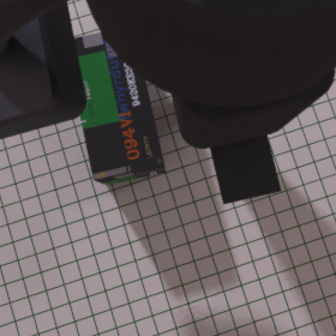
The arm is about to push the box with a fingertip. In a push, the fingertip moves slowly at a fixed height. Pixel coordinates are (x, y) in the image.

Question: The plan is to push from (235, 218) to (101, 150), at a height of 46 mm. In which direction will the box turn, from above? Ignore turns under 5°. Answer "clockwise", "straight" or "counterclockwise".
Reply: clockwise

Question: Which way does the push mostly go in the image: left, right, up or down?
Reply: left
